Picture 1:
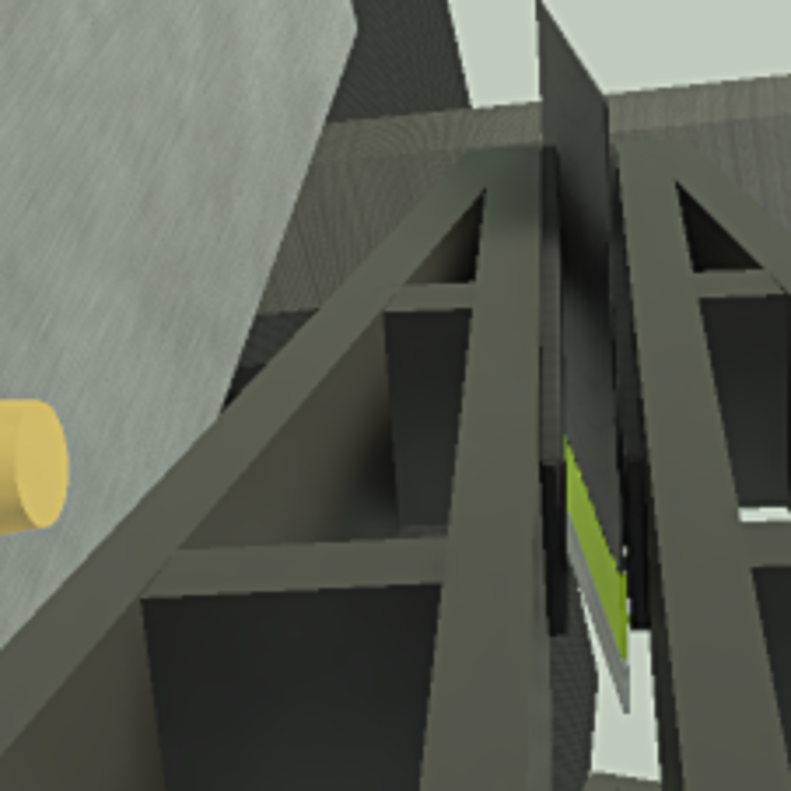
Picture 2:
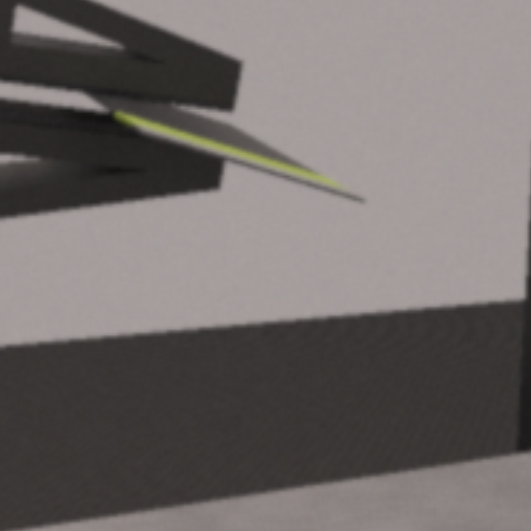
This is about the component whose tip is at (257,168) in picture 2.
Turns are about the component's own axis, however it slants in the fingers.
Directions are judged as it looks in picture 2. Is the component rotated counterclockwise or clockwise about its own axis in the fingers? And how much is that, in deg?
10° clockwise

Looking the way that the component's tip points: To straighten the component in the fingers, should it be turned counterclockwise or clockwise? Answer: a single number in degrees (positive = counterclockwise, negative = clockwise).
-10

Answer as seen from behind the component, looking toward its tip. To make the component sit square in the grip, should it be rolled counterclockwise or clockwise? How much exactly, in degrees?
10° clockwise
